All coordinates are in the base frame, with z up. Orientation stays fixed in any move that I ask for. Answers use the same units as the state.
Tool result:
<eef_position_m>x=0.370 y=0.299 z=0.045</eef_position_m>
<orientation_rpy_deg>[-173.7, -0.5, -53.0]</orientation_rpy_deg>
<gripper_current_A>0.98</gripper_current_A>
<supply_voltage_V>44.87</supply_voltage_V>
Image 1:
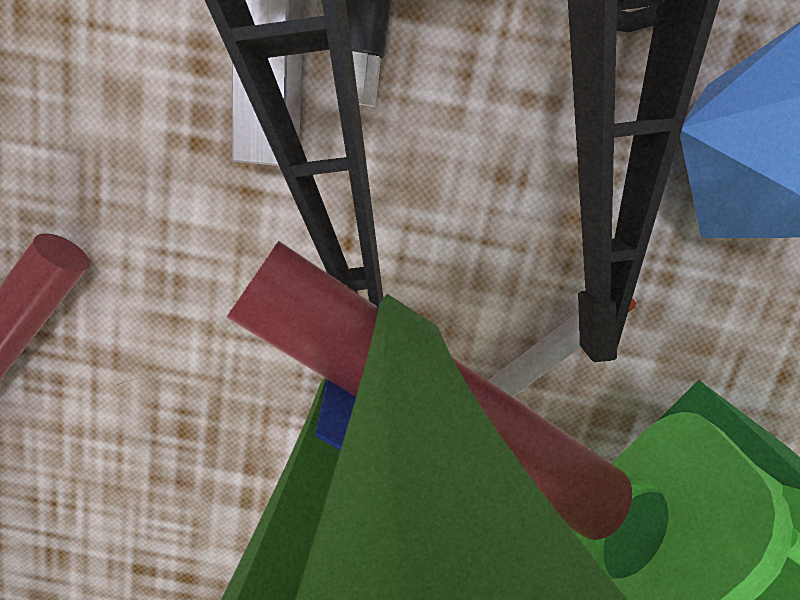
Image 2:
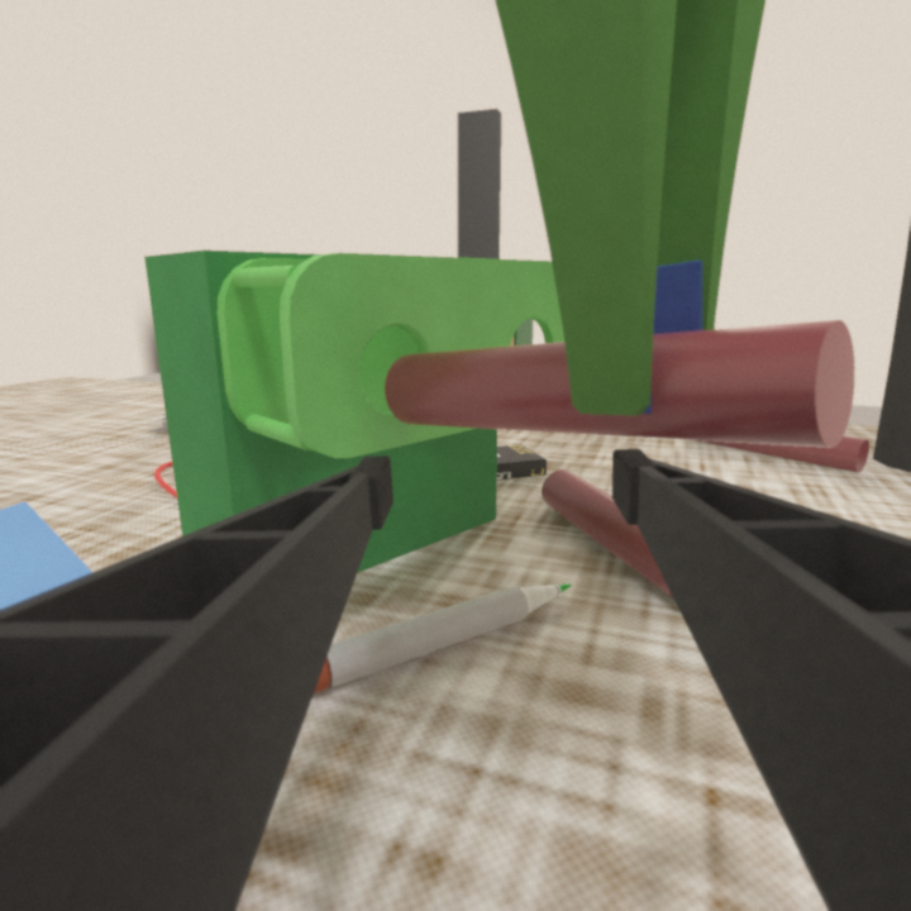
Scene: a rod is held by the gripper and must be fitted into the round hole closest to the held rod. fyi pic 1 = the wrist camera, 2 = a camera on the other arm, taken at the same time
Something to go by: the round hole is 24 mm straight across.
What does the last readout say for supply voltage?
44.87 V
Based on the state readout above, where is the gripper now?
x=0.370 y=0.299 z=0.045
